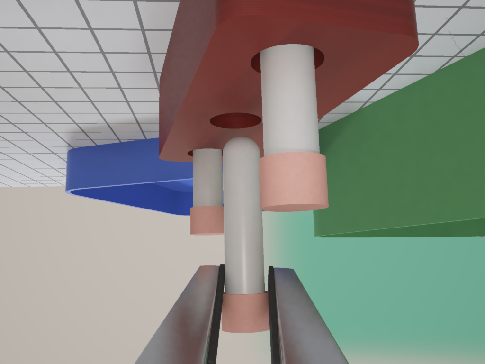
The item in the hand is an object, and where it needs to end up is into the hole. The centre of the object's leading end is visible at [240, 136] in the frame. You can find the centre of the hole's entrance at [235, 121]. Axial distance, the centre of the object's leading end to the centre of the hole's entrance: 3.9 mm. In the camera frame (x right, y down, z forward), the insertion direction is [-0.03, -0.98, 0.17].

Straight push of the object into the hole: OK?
Yes. It's lined up and straight, so slide it straight in.
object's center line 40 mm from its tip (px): [245, 294]
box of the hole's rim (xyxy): [209, 112, 261, 128]
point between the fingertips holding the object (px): [246, 274]
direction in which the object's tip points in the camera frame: [-0.03, -0.98, 0.17]
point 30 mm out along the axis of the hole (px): [238, 237]
